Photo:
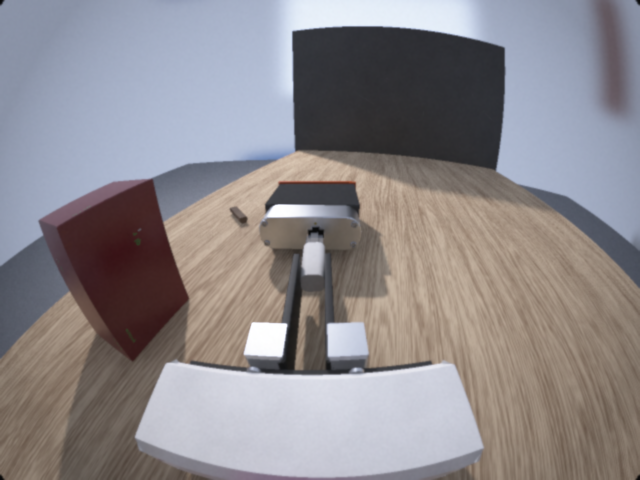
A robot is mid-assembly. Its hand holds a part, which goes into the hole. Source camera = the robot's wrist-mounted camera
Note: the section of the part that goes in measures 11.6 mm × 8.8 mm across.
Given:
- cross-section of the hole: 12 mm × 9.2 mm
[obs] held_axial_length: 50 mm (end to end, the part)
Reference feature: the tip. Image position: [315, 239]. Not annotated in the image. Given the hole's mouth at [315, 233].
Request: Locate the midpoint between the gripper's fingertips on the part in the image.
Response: [313, 269]
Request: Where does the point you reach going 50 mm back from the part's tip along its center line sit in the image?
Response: [312, 283]
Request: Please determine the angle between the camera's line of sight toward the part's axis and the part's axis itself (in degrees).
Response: 29 degrees
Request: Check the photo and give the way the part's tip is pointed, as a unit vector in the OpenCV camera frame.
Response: [0.01, -0.48, 0.88]
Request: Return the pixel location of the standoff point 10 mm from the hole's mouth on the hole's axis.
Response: [314, 240]
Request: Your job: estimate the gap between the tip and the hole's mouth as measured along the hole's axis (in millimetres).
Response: 7.7 mm
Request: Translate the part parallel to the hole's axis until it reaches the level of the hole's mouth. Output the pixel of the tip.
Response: [315, 234]
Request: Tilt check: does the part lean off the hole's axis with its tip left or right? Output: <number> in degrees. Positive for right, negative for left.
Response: -3
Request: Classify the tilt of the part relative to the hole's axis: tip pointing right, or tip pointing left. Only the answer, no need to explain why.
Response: Left
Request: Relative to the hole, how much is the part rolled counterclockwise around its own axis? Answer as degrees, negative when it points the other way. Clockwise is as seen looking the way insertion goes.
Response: +2
